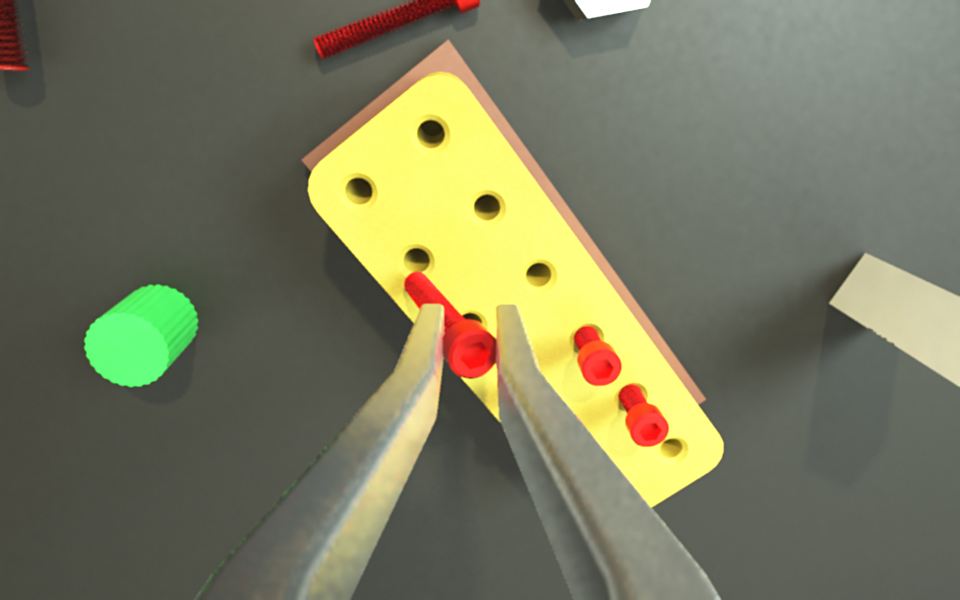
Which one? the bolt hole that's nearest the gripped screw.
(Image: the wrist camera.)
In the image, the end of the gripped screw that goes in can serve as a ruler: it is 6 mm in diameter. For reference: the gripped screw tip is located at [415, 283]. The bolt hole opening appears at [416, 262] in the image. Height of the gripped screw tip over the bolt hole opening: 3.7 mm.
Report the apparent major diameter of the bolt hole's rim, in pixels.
27
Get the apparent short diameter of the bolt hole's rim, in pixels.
25
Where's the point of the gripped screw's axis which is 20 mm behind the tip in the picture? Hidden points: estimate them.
[439, 312]
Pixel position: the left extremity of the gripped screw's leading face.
[403, 282]
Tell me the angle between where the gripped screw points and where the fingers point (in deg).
19
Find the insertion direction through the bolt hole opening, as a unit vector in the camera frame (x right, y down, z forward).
[-0.05, -0.35, 0.94]
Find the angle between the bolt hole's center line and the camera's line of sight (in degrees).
17
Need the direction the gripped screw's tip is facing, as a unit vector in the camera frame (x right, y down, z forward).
[-0.33, -0.31, 0.89]
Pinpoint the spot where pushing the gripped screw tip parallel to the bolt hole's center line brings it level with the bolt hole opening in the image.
[416, 278]
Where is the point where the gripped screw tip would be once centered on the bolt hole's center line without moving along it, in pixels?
[415, 266]
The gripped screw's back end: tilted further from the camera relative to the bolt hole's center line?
No
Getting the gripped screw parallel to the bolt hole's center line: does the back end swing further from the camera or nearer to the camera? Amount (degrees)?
3 degrees further
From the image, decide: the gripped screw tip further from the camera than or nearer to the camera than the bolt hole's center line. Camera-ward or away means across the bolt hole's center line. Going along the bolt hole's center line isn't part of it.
Further
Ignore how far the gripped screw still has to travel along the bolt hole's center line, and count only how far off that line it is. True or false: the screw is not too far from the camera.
False
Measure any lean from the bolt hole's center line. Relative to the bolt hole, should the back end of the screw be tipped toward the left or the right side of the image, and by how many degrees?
Toward the left side, 16 degrees
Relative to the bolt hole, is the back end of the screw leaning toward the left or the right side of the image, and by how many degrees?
Toward the right side, 16 degrees
